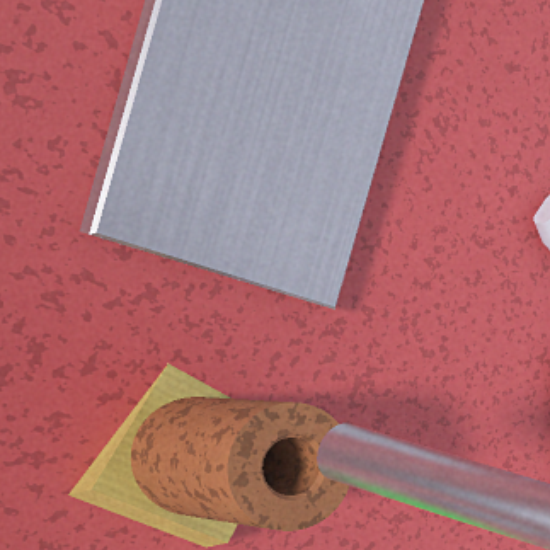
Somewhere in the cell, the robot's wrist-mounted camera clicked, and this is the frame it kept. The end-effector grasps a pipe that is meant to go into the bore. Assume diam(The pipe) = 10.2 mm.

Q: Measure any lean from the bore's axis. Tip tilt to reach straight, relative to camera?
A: 12° away from the camera.
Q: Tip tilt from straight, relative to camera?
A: 12° toward the camera.
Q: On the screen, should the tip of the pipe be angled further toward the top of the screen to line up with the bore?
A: No
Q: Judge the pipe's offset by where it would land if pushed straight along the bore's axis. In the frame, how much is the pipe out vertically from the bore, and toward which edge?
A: 3.5 mm, toward the top edge
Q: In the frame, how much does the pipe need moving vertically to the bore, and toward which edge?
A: 3.5 mm, toward the bottom edge
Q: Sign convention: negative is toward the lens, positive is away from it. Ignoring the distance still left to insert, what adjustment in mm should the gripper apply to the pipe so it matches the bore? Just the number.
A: 1.7
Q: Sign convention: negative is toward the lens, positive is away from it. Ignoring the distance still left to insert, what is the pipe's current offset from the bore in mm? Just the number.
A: -1.7
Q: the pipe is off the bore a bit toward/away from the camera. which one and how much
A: toward, 1.7 mm
